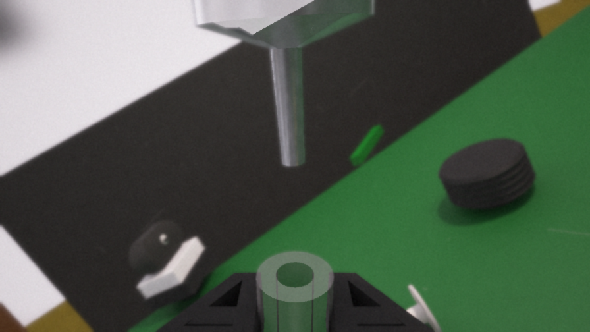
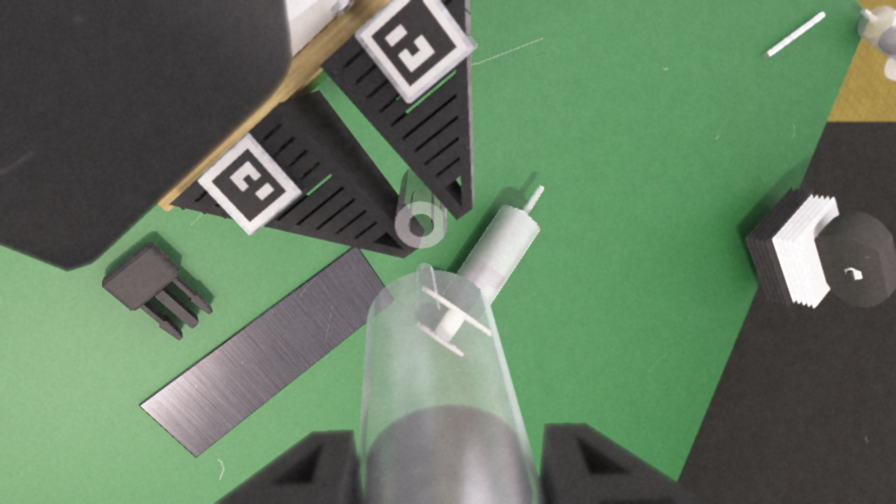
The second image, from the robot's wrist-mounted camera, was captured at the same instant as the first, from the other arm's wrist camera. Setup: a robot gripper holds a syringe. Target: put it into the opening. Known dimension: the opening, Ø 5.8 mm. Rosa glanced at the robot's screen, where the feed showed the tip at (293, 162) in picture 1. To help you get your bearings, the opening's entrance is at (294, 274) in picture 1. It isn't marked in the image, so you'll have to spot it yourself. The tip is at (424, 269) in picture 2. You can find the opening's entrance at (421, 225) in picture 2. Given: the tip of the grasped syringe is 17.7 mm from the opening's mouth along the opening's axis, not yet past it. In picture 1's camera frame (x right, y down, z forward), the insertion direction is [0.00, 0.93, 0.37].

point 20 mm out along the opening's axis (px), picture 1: (294, 150)
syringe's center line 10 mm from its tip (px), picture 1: (288, 88)
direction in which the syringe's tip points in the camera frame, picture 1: [0.06, 0.94, 0.34]
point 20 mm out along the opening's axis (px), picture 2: (418, 271)
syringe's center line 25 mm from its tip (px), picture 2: (432, 350)
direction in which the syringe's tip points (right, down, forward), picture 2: [-0.09, -0.48, 0.87]
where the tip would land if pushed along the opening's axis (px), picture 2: (425, 229)
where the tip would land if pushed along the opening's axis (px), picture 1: (293, 268)
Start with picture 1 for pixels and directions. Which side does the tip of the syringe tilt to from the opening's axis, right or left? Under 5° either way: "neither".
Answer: neither
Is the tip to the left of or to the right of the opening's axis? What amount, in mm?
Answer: 0 mm
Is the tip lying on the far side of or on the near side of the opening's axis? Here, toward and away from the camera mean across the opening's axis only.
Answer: far side
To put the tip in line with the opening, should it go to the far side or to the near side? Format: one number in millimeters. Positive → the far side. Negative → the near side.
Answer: -1
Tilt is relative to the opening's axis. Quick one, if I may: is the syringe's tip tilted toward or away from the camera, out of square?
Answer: Toward
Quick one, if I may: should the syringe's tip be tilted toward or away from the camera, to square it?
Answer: Away
